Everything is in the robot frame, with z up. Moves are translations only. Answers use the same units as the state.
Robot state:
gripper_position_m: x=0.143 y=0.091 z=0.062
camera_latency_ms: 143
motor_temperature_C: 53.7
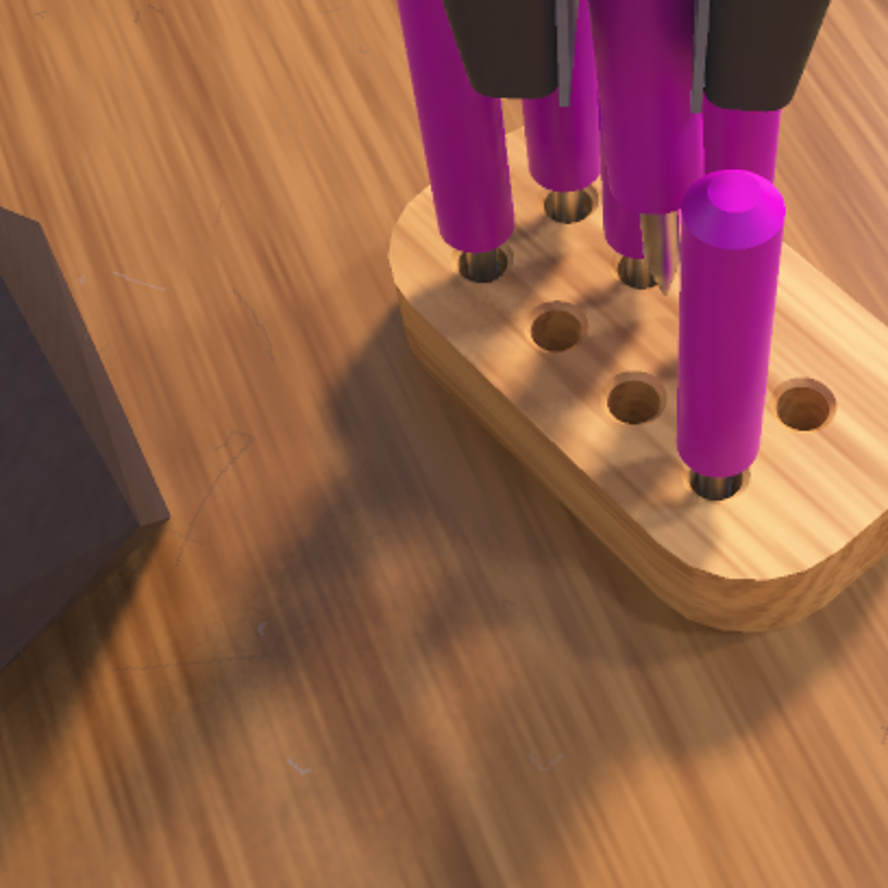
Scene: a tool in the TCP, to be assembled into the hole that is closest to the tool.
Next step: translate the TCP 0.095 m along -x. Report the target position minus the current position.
x=-0.095 y=0.000 z=0.000
